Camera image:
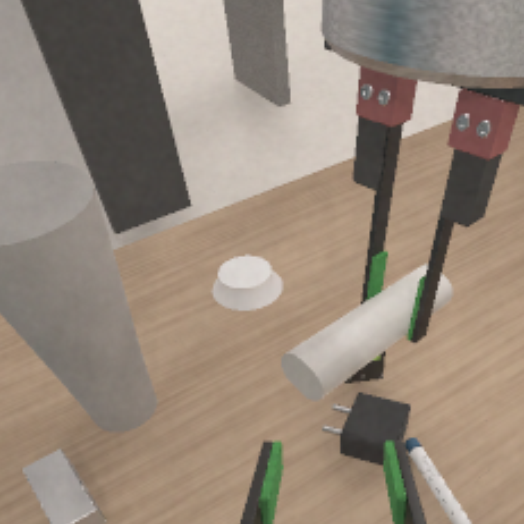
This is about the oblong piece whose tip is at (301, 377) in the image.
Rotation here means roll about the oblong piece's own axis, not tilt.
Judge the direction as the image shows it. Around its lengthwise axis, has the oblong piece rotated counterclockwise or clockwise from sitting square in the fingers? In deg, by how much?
19.7 degrees clockwise
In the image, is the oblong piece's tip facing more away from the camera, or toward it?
toward
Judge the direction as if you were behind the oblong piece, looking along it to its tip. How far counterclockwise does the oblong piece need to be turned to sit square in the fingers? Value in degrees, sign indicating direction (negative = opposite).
-19.7
